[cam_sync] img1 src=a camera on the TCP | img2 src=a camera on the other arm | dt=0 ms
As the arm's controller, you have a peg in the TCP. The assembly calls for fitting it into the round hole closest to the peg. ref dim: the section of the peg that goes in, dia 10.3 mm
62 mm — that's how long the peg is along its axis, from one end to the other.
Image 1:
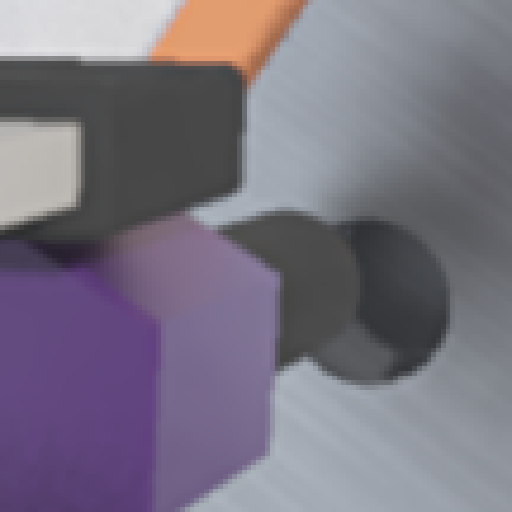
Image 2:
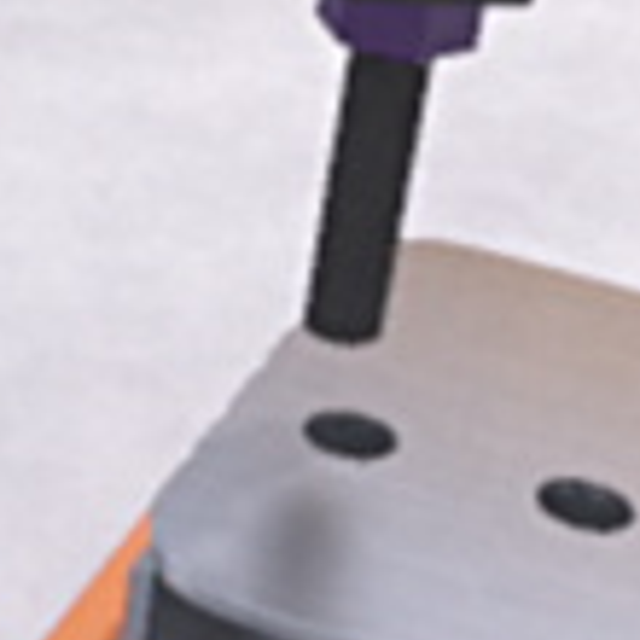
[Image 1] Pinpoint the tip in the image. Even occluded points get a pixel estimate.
[289, 282]

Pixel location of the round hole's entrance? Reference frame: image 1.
[367, 302]

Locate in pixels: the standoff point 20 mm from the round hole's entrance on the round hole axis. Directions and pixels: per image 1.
[302, 341]

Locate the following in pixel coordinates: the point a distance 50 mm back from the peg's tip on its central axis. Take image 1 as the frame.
[59, 379]

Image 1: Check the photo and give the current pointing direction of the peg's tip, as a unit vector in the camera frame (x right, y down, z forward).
[0.27, 0.01, 0.96]

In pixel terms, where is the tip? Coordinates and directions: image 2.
[341, 330]

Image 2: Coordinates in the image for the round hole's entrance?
[350, 435]

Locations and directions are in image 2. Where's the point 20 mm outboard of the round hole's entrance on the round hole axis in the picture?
[377, 295]

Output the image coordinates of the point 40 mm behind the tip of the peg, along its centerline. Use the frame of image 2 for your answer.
[397, 20]

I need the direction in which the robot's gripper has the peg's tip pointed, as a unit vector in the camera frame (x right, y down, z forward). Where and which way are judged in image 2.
[-0.12, 0.87, 0.48]

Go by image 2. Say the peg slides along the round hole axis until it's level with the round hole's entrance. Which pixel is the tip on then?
[324, 422]

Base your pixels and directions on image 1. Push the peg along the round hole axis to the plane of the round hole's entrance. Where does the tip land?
[333, 260]

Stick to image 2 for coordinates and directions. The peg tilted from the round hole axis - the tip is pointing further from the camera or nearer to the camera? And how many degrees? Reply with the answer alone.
nearer, 1°

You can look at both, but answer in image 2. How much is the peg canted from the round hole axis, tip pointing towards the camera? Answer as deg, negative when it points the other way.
1

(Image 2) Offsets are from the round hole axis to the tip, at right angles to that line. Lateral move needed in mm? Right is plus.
3.5 mm

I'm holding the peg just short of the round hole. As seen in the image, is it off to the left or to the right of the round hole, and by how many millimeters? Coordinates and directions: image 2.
To the left, 3.5 mm

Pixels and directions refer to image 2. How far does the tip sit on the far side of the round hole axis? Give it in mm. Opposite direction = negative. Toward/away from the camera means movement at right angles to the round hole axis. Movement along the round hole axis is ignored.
1.9

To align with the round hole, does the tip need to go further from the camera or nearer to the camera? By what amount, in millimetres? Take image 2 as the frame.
nearer, 1.9 mm
